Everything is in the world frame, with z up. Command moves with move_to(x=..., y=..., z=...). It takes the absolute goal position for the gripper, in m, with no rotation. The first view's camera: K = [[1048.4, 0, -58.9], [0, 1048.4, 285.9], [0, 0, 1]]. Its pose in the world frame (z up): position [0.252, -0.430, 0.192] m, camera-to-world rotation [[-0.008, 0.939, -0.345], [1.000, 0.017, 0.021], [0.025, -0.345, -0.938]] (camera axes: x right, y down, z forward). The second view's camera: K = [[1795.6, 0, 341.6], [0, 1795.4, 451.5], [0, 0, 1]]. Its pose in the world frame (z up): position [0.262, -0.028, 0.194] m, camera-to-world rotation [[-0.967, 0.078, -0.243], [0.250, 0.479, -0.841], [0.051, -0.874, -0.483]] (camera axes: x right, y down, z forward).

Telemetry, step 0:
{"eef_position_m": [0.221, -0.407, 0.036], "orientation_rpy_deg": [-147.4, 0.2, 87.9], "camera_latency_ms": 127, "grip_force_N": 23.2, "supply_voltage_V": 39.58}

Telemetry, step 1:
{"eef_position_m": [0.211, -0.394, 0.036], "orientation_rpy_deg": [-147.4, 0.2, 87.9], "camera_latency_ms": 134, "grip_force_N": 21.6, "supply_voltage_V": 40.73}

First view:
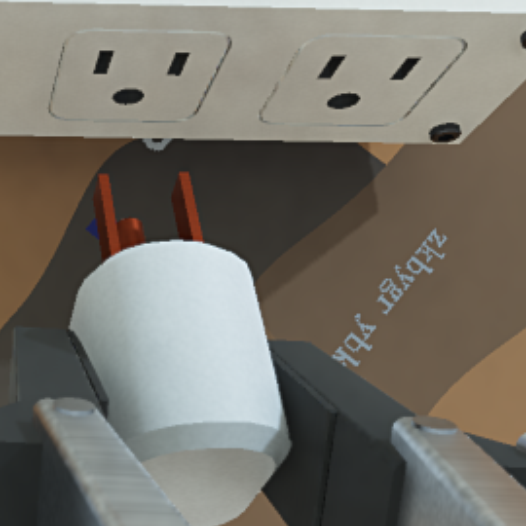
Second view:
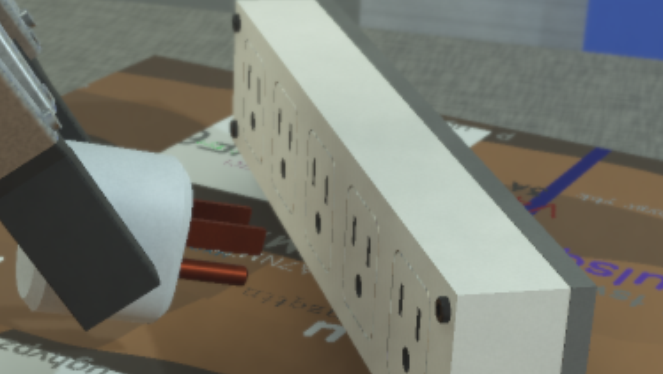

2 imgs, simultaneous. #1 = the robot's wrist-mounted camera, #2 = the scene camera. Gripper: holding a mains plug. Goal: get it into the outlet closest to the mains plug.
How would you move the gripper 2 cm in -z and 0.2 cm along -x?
move_to(x=0.209, y=-0.394, z=0.016)
